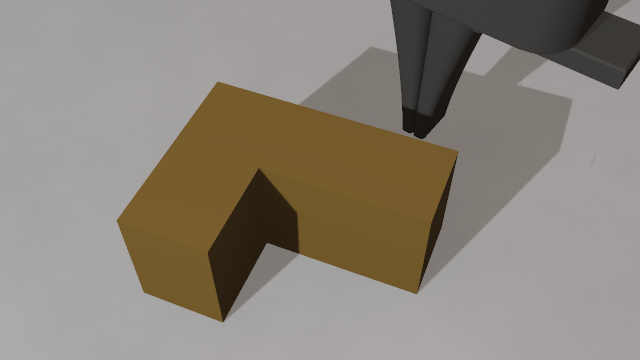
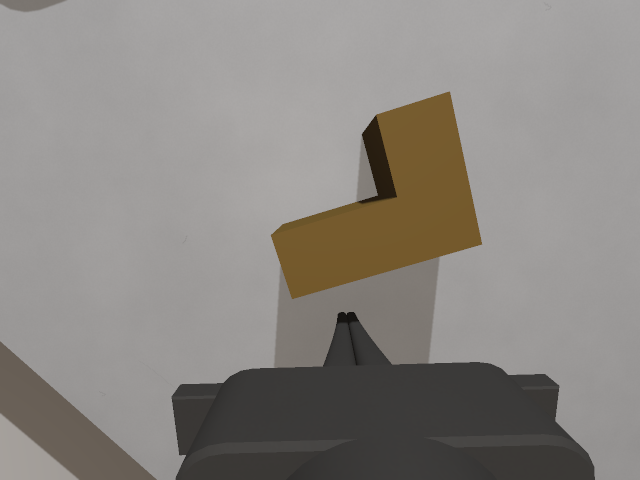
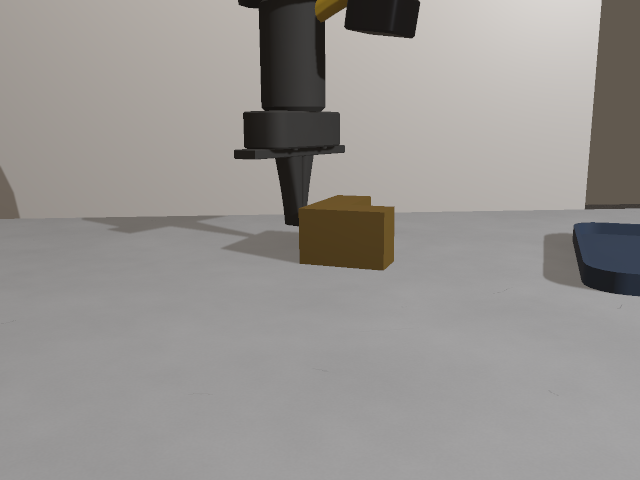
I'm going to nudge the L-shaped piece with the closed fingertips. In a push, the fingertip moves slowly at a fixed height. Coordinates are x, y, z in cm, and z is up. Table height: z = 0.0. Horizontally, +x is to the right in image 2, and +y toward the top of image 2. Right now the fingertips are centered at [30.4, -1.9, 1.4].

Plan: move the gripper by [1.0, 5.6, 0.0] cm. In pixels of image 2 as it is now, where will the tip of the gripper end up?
[372, 202]

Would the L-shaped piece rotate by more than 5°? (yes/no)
yes

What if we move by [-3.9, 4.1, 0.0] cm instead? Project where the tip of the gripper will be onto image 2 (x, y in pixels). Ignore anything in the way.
[259, 237]
